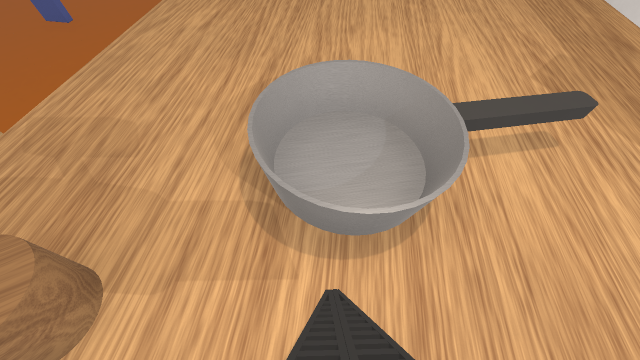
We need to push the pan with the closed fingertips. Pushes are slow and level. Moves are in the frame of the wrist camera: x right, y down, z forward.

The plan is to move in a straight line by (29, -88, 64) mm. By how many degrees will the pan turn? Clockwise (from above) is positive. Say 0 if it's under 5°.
0

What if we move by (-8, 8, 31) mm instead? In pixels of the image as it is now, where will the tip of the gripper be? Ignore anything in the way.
(316, 284)

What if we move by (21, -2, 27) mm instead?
(364, 271)
